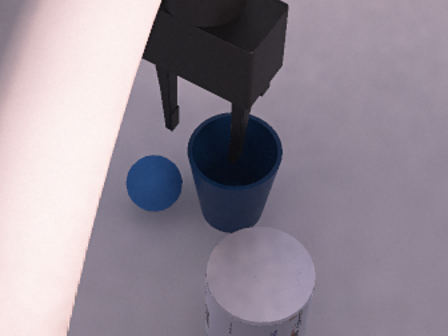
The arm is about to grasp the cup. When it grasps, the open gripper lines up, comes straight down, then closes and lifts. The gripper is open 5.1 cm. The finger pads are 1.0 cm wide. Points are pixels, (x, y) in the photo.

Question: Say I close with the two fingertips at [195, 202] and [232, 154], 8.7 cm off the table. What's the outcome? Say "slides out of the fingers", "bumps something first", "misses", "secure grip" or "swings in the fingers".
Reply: misses
